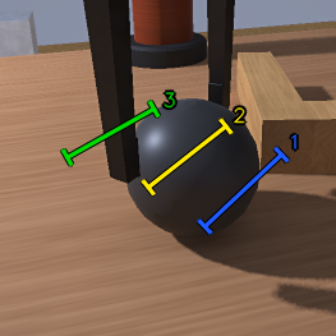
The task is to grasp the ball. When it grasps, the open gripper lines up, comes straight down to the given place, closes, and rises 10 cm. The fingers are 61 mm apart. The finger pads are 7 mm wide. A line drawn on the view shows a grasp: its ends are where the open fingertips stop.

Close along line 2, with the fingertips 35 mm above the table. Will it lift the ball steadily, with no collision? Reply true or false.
true
